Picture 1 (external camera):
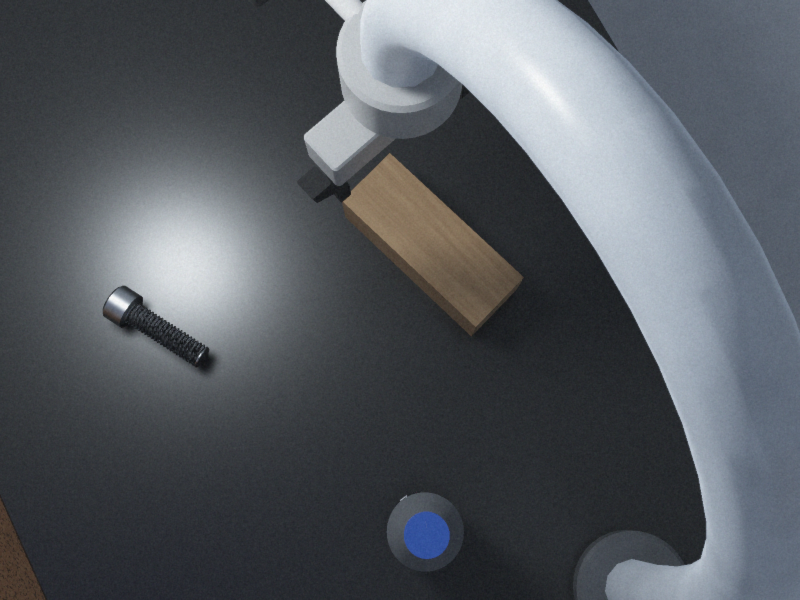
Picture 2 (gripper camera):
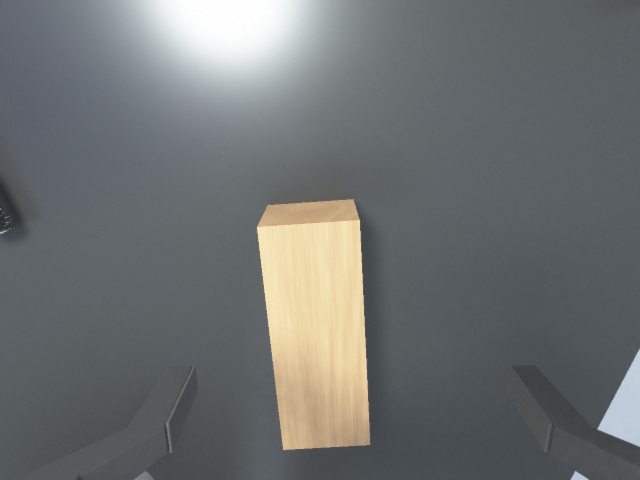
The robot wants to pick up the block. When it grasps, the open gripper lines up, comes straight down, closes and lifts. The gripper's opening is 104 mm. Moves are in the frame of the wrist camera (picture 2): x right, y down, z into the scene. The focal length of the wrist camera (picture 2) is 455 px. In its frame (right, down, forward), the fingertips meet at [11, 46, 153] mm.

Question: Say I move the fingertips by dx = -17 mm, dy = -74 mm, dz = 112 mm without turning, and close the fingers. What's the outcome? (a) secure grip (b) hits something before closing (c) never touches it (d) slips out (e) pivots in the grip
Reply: c

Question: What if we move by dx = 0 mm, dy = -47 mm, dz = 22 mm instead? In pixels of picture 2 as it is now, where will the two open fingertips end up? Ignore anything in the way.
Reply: [212, 238] and [483, 237]

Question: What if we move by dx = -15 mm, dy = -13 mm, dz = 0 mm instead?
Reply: [152, 338] and [462, 338]

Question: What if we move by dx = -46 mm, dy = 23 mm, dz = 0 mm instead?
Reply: [60, 445] and [370, 445]

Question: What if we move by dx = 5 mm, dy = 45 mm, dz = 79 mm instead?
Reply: [248, 419] and [453, 419]

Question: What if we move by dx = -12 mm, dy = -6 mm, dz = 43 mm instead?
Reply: [196, 335] and [438, 334]

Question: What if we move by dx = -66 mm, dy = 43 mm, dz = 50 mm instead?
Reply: [79, 441] and [313, 441]

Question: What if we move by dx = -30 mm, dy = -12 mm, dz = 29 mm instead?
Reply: [140, 326] and [401, 325]

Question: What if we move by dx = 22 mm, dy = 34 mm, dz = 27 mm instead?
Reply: [270, 442] and [533, 442]
